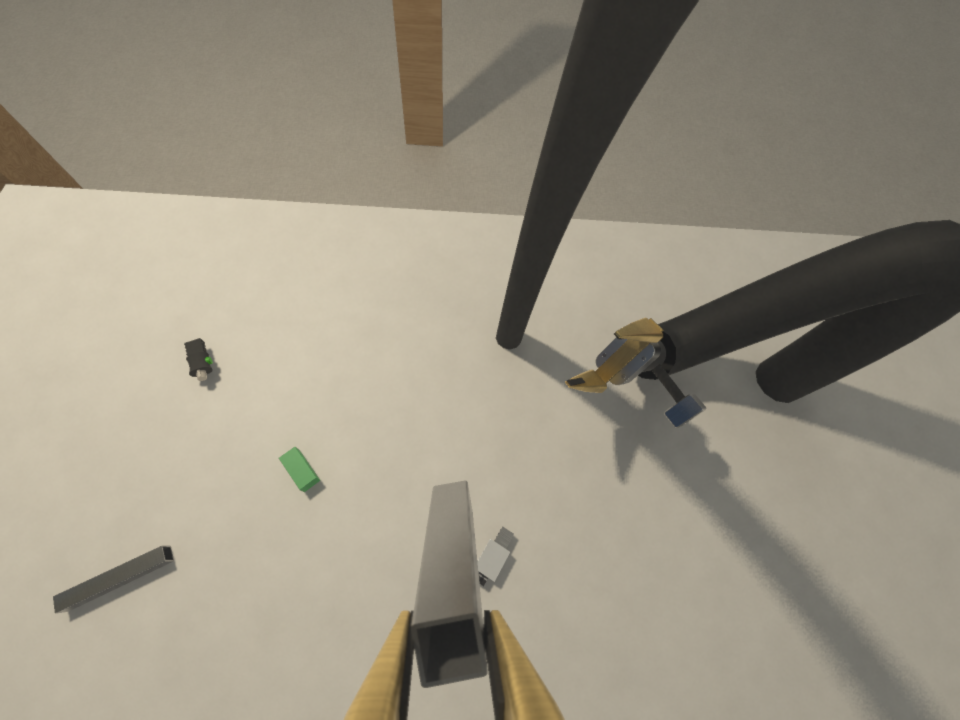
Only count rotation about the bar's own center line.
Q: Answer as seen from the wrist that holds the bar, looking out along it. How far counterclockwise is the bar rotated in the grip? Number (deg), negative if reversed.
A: 12
